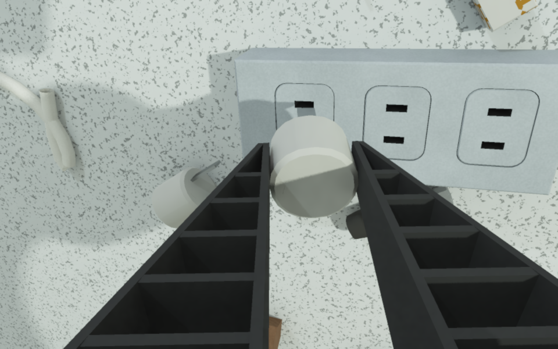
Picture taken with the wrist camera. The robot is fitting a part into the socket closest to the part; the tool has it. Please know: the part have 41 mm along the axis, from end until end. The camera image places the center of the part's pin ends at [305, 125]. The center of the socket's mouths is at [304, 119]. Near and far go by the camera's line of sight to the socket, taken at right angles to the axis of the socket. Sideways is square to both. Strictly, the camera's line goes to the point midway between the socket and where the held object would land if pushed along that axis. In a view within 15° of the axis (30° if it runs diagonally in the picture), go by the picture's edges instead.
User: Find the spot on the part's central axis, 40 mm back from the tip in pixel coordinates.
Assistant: [314, 185]
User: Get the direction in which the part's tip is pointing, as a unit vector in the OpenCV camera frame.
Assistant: [-0.01, -0.54, 0.84]
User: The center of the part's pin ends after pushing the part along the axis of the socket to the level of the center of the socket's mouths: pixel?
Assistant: [310, 115]
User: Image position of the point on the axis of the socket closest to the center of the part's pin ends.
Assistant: [298, 130]
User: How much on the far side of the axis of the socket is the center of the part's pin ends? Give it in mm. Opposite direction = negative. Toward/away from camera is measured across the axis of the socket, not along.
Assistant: -3.1
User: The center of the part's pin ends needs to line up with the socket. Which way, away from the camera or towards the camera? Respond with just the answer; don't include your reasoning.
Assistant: Away
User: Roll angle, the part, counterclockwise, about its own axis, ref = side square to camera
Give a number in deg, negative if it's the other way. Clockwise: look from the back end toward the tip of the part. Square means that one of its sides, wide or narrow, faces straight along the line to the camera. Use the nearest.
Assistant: -8
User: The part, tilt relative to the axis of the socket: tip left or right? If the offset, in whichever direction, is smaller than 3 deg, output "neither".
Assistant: Left
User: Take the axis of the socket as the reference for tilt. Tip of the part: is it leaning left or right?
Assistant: Left.
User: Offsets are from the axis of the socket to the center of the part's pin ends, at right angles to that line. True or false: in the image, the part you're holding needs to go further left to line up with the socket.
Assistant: True
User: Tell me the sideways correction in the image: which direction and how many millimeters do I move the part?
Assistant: Left, 1.4 mm
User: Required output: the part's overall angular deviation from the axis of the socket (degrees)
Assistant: 16 deg
